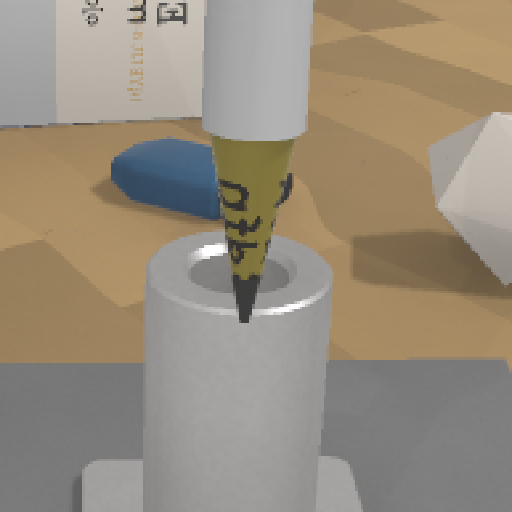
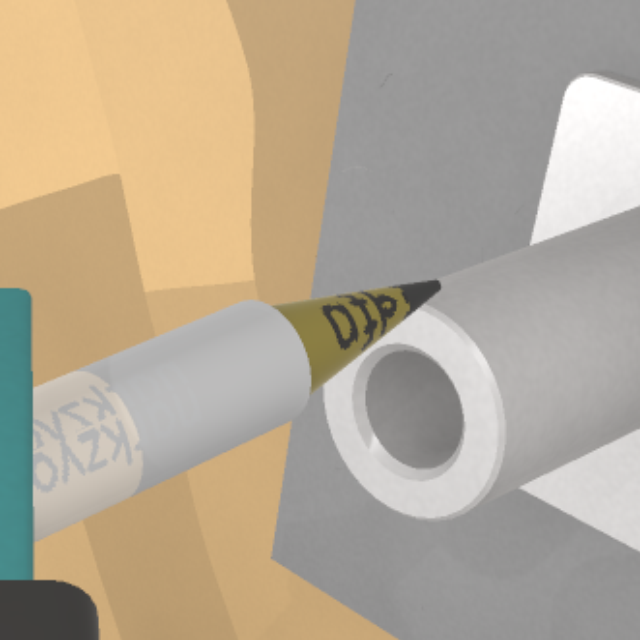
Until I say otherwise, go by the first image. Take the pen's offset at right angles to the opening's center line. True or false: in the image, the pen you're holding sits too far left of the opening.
False
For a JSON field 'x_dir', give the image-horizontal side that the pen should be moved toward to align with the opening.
left
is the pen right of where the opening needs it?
yes
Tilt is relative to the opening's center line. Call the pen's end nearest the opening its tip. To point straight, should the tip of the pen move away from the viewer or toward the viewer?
away
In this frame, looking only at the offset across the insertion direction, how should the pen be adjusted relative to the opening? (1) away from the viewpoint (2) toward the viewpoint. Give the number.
1
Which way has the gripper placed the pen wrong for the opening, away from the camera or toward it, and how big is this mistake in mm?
Toward the camera, 12 mm.
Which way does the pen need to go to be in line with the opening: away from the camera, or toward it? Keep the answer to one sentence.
It needs to go away from the camera.
